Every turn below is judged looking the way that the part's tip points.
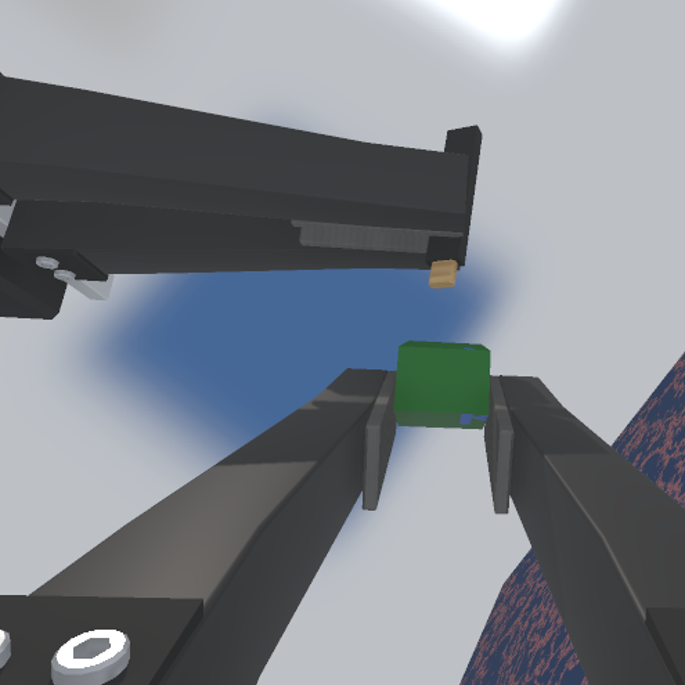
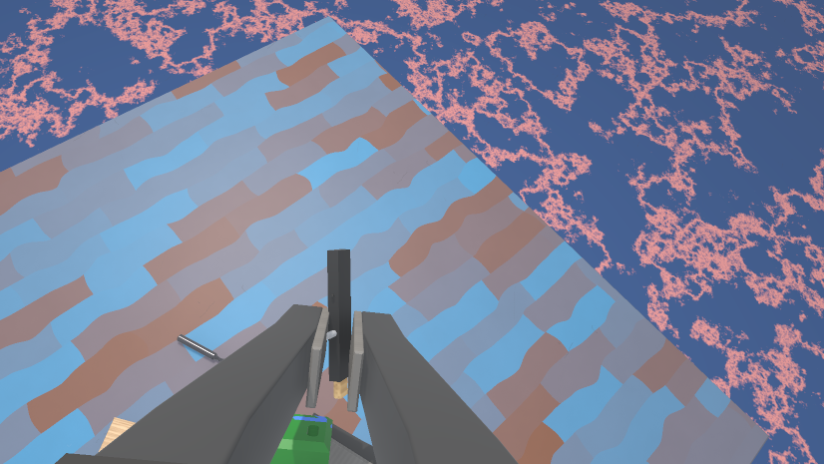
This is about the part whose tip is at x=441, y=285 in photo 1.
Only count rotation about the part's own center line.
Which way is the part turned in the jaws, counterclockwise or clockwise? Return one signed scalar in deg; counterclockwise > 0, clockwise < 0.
-26
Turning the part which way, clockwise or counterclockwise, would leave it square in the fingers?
counterclockwise
